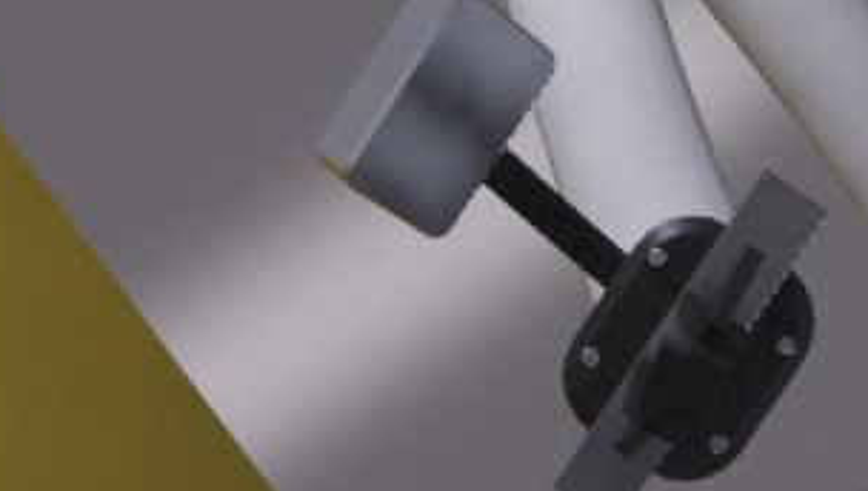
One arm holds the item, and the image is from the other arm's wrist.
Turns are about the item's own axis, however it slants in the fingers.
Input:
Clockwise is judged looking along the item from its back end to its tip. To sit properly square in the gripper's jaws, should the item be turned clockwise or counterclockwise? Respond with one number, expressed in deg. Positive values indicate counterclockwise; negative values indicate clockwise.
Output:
15.0
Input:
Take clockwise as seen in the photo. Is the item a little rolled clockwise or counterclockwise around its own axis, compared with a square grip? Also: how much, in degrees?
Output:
15.0° counterclockwise
